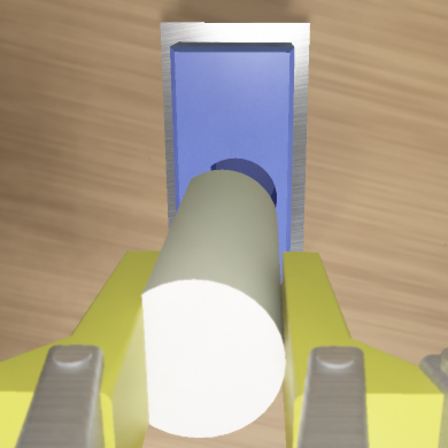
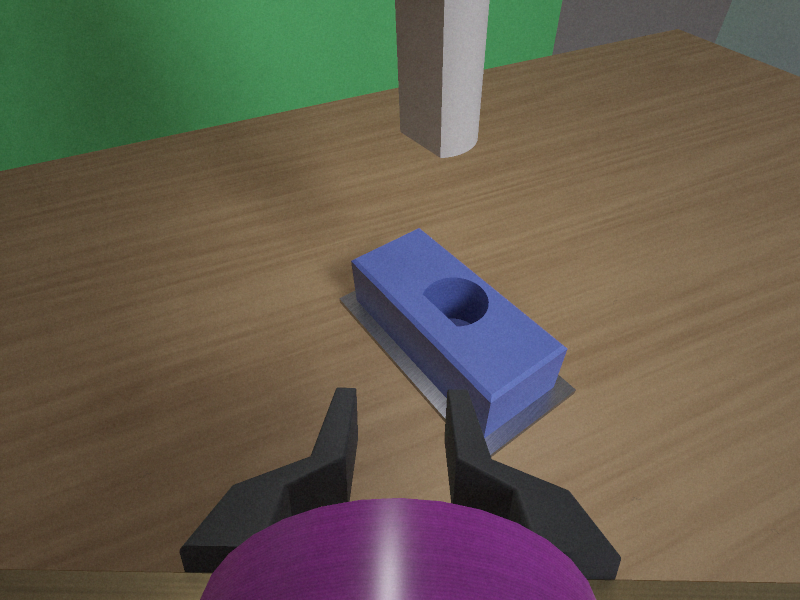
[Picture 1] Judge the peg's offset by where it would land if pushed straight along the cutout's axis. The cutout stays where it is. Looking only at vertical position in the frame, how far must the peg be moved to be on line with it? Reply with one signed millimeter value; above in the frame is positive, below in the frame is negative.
-14.0 mm
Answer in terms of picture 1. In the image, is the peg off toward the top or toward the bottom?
Top
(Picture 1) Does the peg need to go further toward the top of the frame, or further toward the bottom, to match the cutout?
Further toward the bottom
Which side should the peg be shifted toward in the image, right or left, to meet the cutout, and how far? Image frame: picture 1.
Right, 0.7 mm
